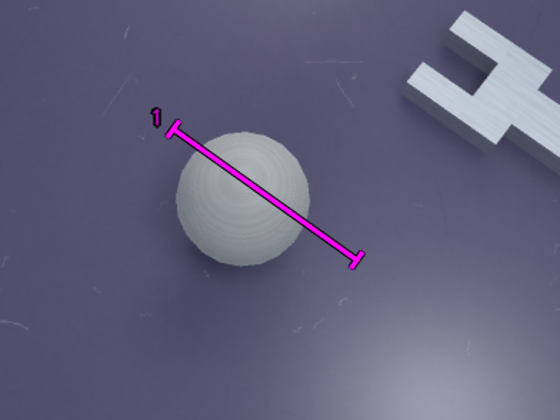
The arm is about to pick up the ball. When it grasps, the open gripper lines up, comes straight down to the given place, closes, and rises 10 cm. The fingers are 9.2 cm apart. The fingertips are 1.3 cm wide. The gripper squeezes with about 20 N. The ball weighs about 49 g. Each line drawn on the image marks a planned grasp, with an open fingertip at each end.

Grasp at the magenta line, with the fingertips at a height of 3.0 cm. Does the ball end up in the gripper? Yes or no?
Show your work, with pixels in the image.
Open fingertips: (173, 129) and (356, 260)
Way in: clear.
The fingers overlap it by 2.4 cm from their tips.
Width at the pads: 5.2 cm
Once gripped, the pads press on it about 10° from head-on.
Weight: about 49 g
Center of mass: (243, 199), 0.6 cm horizontally from the middle of where it's gripped
The pads can hold that.
Answer: Yes
